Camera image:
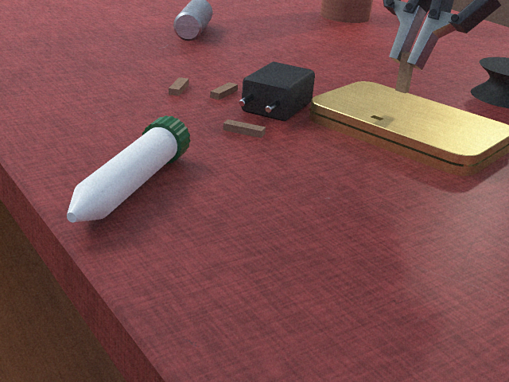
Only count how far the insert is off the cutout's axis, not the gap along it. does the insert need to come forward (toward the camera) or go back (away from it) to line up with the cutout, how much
forward, 25 mm
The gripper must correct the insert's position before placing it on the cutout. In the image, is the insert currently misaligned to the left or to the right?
To the right
